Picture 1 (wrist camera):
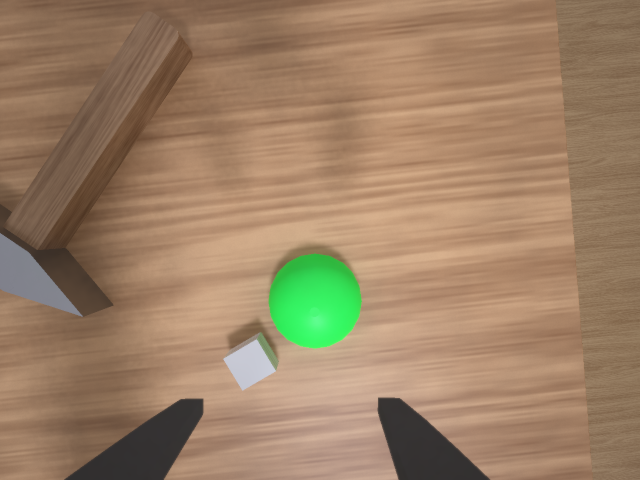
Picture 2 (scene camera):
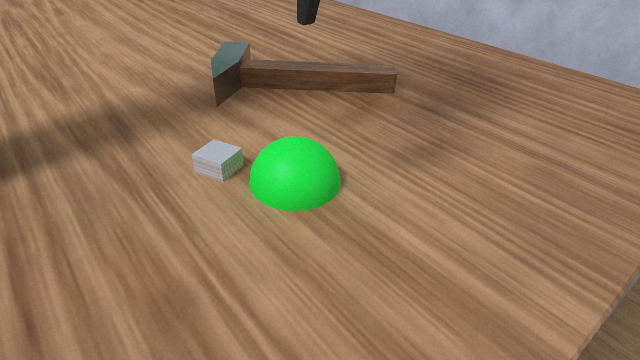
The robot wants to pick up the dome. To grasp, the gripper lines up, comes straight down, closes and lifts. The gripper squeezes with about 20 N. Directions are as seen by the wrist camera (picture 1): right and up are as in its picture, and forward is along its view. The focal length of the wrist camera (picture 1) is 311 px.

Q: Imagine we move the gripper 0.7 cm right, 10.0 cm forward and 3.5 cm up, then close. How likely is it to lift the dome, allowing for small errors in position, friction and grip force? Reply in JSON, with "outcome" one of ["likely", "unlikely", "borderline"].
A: {"outcome": "unlikely"}
